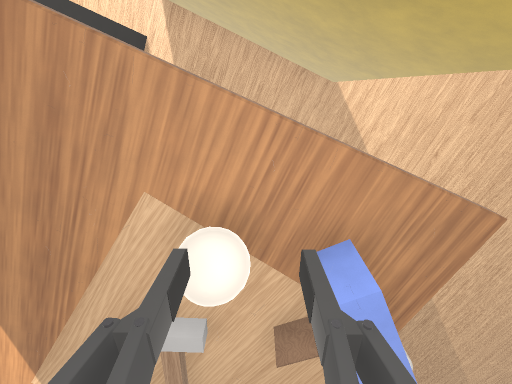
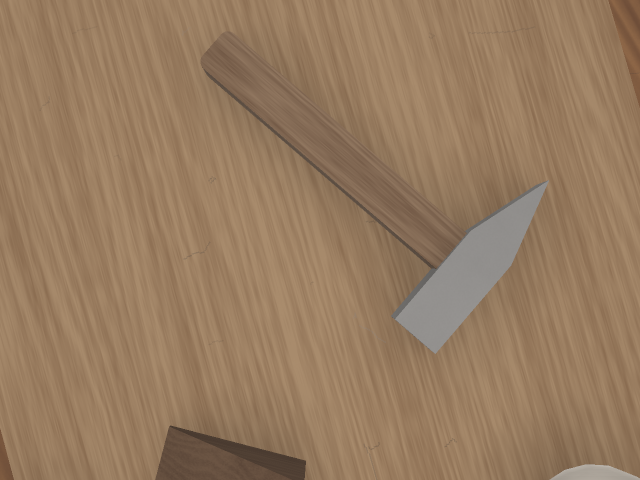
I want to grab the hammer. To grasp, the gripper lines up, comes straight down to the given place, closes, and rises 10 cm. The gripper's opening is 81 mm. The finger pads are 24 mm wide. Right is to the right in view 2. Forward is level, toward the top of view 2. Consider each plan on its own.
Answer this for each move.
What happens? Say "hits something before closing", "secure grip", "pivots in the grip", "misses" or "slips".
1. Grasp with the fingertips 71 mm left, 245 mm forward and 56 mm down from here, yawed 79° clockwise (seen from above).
misses
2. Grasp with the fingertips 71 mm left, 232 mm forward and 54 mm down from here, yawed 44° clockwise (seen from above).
hits something before closing
